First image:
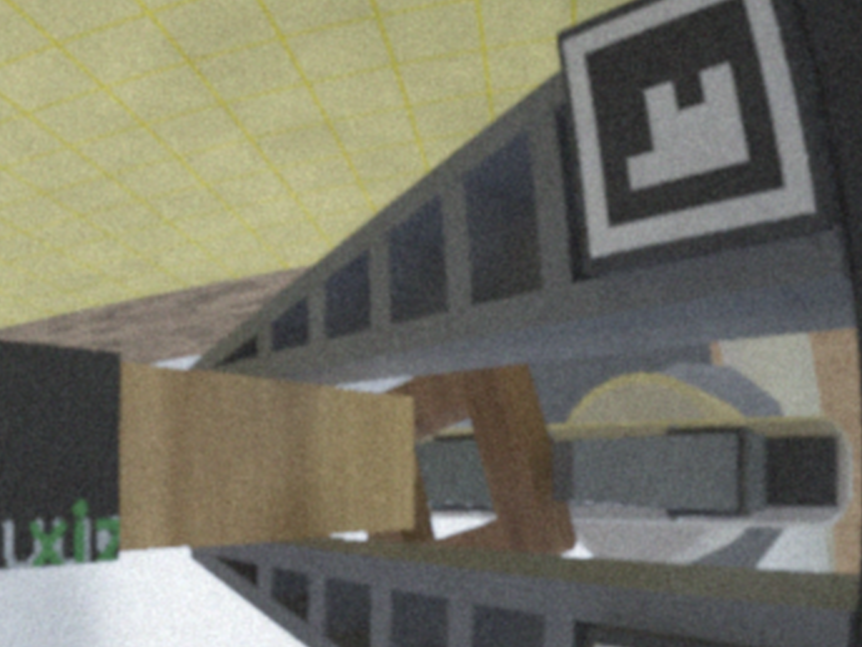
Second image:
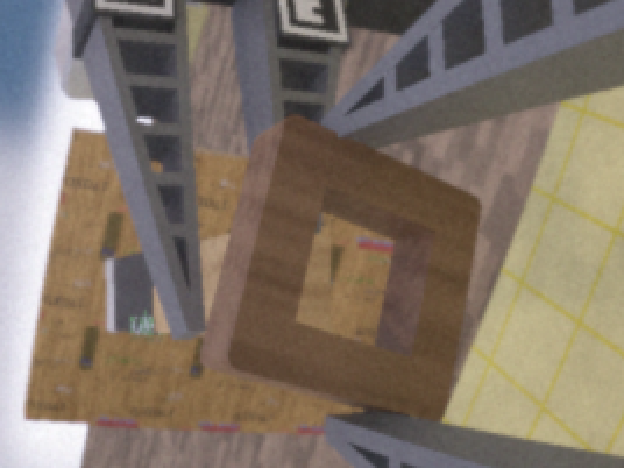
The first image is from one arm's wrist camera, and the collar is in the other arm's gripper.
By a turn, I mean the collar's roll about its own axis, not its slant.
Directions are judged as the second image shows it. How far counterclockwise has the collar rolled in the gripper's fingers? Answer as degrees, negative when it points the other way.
-17
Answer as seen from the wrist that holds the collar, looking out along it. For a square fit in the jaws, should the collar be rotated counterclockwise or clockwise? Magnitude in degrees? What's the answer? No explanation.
Counterclockwise, 17 degrees
